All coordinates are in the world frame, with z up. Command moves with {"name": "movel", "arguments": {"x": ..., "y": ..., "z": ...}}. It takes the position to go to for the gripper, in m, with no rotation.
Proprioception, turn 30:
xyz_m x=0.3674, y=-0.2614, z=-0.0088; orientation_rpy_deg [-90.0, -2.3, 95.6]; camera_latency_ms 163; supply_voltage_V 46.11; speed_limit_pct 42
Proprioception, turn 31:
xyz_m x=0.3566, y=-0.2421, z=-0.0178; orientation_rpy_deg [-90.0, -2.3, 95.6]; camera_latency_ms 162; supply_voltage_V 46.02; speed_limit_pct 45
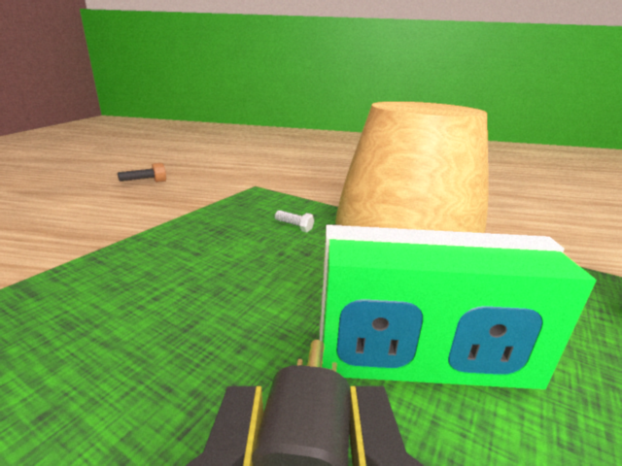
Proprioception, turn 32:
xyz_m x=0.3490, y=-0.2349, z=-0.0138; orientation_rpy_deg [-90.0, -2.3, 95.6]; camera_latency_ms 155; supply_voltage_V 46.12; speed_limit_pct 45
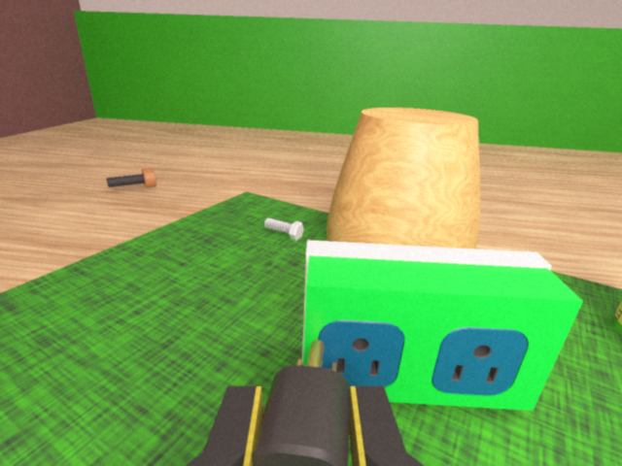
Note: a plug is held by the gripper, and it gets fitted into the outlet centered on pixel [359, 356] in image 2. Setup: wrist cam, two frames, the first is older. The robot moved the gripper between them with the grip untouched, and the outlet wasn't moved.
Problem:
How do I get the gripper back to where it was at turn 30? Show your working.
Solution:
Now at x=0.3490, y=-0.2349, z=-0.0138
Move by x=0.0184, y=-0.0265, z=0.0050
x: 0.3490 + 0.0184 = 0.3674
y: -0.2349 - 0.0265 = -0.2614
z: -0.0138 + 0.0050 = -0.0088
So: {"name": "movel", "arguments": {"x": 0.3674, "y": -0.2614, "z": -0.0088}}
